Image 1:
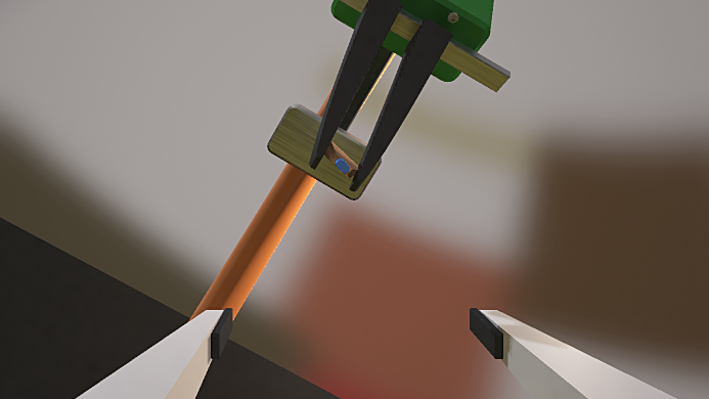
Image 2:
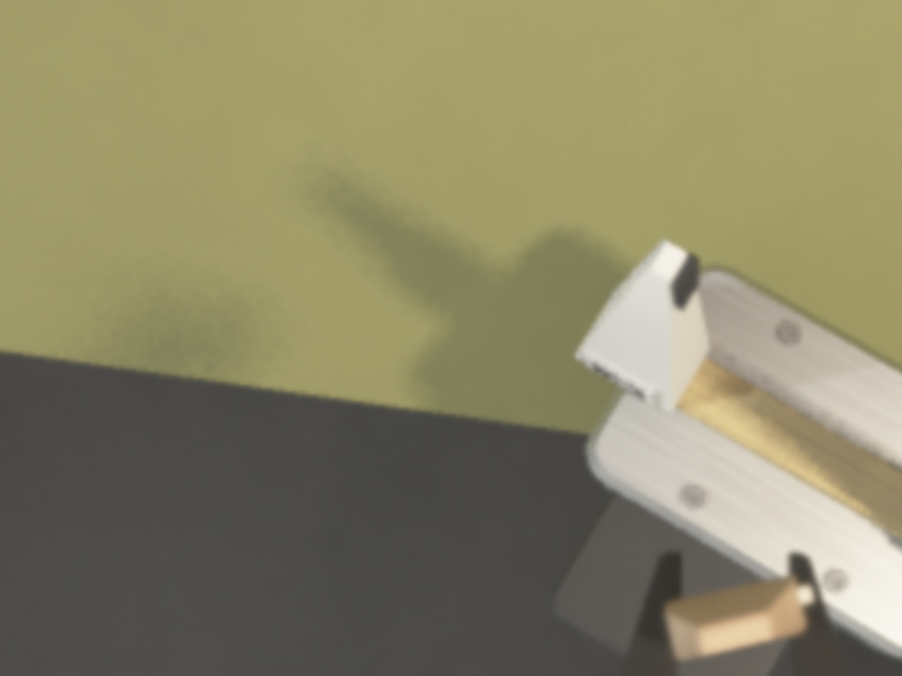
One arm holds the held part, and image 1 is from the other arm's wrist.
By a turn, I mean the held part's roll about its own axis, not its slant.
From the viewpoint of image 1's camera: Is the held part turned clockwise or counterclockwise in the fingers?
clockwise
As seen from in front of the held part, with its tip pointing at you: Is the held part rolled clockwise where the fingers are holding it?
yes
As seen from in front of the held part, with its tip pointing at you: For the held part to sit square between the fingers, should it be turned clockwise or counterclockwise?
counterclockwise
